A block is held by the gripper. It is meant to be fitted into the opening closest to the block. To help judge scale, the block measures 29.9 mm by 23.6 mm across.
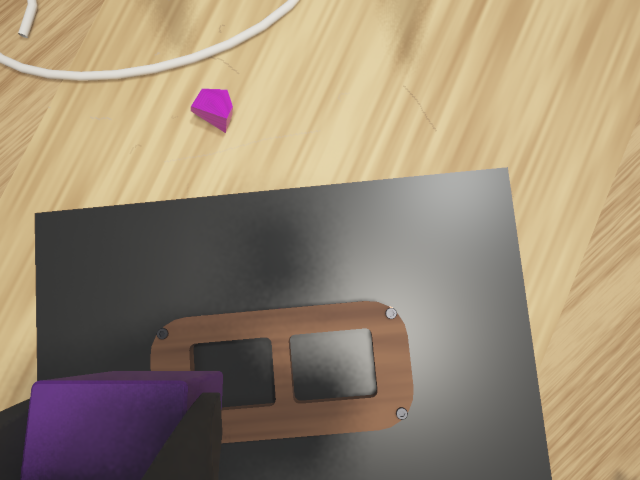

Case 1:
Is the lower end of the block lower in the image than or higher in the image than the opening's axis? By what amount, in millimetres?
1.8 mm lower

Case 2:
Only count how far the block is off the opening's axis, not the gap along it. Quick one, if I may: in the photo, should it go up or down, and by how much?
Up, 1.8 mm

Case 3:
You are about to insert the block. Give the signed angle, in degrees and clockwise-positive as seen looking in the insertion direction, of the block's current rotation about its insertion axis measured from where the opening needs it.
+5°

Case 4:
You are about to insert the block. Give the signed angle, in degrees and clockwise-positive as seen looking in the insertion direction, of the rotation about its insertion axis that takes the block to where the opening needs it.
-5°

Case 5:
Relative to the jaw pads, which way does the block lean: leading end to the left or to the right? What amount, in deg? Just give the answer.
0°

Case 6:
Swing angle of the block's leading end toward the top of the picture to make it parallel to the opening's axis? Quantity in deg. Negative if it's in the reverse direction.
+5

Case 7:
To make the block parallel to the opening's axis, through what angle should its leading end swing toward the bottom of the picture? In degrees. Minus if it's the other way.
-5

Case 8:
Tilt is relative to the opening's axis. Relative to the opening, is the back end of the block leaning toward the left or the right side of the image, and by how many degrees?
Toward the right side, 2 degrees

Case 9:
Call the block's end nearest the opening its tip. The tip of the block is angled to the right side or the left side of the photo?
It is angled to the left side.

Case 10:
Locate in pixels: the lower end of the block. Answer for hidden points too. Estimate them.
(164, 417)

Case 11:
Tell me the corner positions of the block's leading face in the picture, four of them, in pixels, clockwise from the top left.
(112, 373), (221, 373), (217, 464), (104, 464)

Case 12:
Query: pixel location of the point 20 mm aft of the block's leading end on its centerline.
(135, 431)

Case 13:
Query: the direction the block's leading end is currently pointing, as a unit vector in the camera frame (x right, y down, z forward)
[-0.01, 0.21, 0.98]

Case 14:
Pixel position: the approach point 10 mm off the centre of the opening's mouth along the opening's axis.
(226, 378)

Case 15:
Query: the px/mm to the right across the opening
2.6

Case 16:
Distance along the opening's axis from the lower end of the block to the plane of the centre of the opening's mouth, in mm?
Can't tell exactly from nearly end-on: roughly 42 to 63 mm. A side view would help.

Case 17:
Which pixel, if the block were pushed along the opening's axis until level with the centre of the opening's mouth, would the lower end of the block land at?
(220, 379)

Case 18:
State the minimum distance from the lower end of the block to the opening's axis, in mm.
4.8
